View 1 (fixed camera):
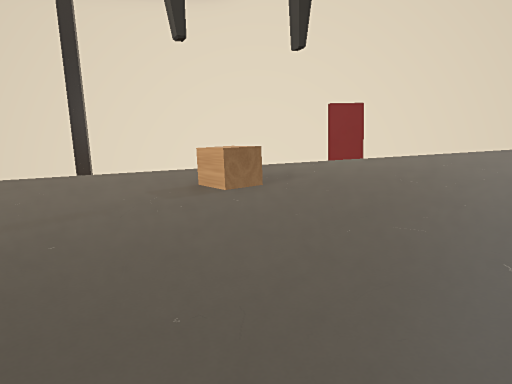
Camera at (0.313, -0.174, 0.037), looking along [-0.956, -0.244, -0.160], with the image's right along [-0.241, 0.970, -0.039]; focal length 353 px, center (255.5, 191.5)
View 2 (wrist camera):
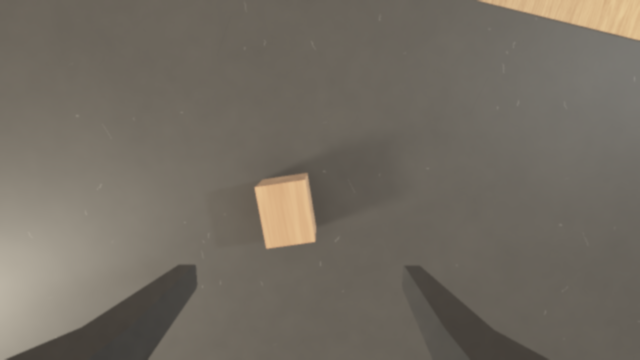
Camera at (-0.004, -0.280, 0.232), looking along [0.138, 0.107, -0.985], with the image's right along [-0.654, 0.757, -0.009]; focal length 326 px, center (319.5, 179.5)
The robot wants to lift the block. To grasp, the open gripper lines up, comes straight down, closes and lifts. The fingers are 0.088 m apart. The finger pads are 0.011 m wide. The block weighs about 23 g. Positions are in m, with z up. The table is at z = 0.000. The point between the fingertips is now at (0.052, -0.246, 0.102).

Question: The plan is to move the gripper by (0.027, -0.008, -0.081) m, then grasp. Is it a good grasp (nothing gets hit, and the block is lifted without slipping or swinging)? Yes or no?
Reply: Yes

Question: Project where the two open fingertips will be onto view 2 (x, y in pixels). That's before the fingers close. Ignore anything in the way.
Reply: (208, 240) and (337, 240)

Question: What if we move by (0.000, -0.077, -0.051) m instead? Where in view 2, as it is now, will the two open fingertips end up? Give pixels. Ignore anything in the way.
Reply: (122, 148) and (279, 148)
